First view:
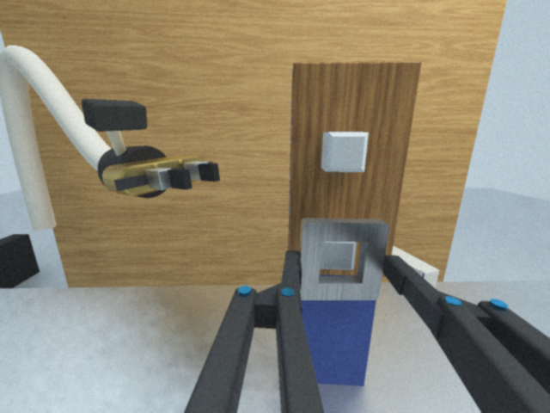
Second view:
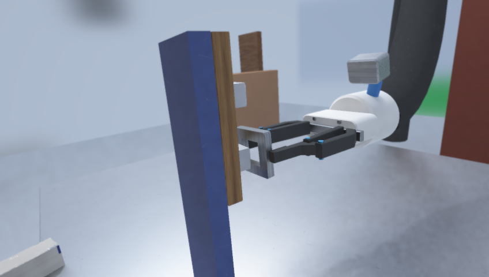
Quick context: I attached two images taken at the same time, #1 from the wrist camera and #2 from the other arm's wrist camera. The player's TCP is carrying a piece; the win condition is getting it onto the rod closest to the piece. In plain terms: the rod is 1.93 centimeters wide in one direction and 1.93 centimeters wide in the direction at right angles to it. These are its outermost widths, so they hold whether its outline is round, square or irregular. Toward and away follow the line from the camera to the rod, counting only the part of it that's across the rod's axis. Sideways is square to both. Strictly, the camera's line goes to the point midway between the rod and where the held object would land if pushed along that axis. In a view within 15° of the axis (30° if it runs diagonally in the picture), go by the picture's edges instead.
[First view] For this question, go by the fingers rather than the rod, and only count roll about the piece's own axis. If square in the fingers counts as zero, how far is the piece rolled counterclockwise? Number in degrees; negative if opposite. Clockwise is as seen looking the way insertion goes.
0

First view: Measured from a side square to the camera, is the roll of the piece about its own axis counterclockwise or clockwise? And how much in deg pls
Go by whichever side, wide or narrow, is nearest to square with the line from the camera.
Clockwise, 36°

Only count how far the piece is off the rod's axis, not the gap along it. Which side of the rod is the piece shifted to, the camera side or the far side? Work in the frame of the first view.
The camera side, 2.2 mm.

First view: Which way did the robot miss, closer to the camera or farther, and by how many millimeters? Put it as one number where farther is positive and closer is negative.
-2.2 mm

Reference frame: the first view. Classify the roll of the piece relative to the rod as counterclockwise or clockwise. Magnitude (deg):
Clockwise, 1°

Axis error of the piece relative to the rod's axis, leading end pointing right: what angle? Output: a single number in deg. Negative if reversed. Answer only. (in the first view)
-6

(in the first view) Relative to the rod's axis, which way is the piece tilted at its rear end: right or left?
Right
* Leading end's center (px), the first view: (338, 256)
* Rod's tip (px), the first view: (338, 255)
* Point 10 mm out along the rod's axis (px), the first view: (342, 264)
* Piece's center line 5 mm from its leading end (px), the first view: (341, 261)
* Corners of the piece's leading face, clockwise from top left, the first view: (300, 217), (382, 219), (372, 292), (296, 292)
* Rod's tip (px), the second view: (245, 155)
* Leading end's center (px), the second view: (250, 152)
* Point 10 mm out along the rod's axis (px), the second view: (254, 152)
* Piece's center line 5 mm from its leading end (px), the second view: (254, 150)
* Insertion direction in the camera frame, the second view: [-0.84, 0.21, -0.50]
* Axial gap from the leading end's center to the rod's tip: 4.8 mm
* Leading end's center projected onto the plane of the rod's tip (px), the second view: (246, 153)
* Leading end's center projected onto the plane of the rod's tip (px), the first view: (336, 252)

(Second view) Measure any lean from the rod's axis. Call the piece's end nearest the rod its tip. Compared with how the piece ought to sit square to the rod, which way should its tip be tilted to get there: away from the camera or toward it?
Away from the camera

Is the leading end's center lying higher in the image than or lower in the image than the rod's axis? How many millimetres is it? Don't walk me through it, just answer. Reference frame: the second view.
Higher, 1.3 mm

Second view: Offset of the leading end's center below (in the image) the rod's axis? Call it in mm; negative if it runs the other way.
-1.3

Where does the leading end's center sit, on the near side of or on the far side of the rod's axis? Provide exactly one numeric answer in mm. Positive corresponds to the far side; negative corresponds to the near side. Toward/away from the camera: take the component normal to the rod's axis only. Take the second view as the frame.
-1.8
